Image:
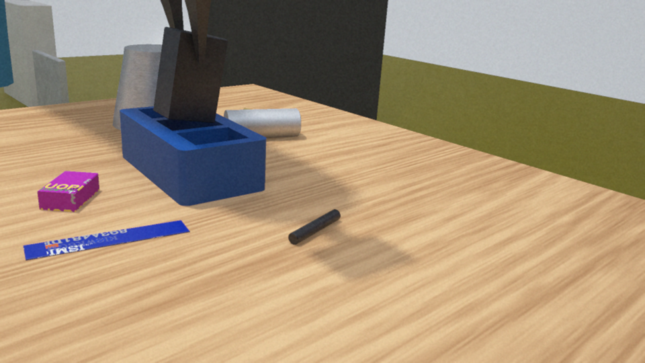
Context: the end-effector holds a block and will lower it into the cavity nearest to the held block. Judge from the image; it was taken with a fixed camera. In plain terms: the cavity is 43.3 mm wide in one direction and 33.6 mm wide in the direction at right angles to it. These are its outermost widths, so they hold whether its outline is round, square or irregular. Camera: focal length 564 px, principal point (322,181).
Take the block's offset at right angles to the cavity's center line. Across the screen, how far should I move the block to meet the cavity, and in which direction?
4.4 mm to the right
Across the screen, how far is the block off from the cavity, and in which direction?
4.4 mm to the left
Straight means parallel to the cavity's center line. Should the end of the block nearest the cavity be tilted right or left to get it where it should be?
right
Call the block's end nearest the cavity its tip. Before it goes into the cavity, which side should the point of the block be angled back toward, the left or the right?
It should be angled back toward the right.
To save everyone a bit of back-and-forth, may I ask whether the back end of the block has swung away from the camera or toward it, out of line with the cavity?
Away
